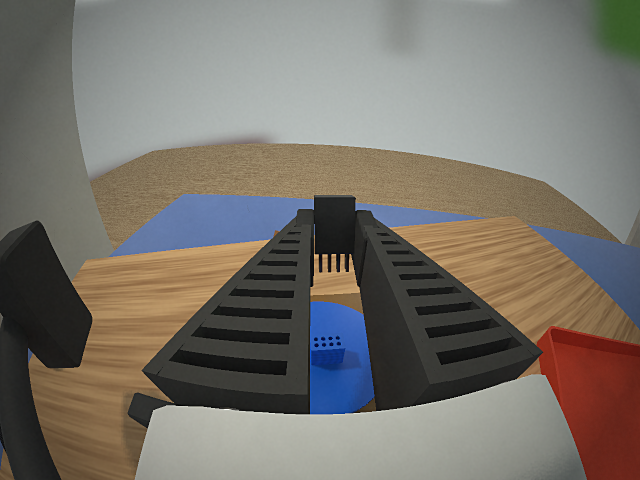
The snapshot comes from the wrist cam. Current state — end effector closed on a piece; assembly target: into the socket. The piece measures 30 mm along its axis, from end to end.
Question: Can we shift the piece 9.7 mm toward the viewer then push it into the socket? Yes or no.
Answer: No. Swing the piece's tail end 3.3° to the right and 17.0° toward the viewer, pivoting on its leading end. Roll it 4.0° anticlockwise, as seen from its tail end. Then make that move, and slide it straight in.
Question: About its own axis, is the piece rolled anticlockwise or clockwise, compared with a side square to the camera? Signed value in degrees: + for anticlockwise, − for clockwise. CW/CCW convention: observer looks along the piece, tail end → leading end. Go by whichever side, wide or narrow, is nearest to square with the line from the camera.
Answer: +4.4
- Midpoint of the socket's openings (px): (327, 341)
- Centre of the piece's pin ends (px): (333, 270)
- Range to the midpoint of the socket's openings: 12.2 cm
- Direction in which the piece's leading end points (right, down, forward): [0.01, 0.96, 0.27]
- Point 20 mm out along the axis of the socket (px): (329, 315)
